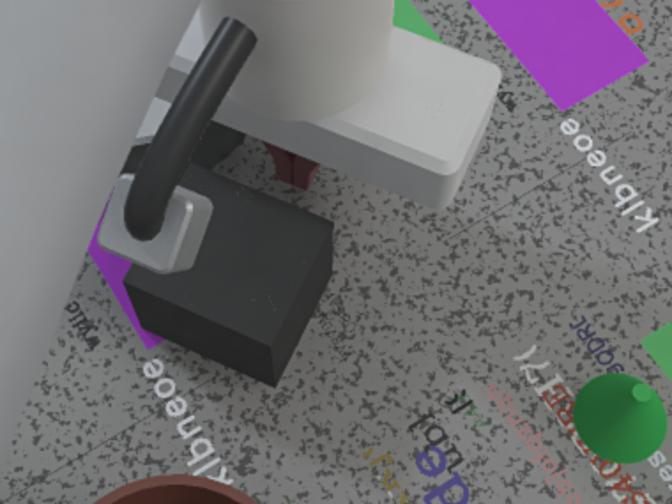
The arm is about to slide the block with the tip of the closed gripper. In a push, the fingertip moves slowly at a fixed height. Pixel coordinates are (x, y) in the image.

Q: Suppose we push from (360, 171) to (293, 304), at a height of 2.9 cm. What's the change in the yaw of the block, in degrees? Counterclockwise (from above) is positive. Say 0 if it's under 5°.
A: -38
